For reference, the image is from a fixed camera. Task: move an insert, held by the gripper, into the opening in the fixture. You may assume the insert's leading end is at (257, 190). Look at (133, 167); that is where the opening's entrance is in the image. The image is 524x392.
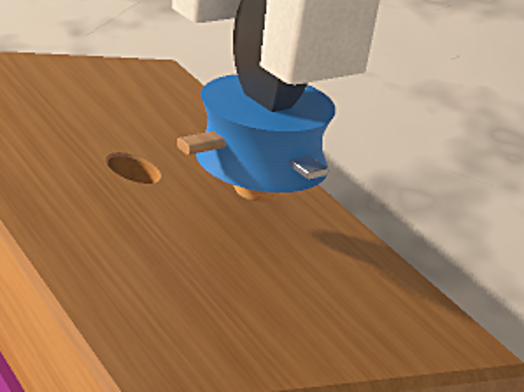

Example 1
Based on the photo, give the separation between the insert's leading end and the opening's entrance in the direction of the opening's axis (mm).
4.4
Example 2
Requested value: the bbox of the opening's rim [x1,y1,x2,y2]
[108, 154, 158, 182]
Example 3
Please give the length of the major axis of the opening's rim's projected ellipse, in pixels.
53
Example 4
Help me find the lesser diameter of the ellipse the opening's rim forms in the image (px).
23
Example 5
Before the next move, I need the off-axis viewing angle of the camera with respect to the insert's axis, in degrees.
61
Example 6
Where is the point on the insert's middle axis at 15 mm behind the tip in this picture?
(266, 111)
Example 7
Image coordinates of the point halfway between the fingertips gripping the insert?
(263, 37)
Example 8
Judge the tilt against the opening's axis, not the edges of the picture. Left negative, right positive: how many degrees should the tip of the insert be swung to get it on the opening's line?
-12°
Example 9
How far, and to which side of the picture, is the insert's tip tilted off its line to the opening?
12° to the right
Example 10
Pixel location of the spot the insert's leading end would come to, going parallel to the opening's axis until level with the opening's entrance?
(249, 212)
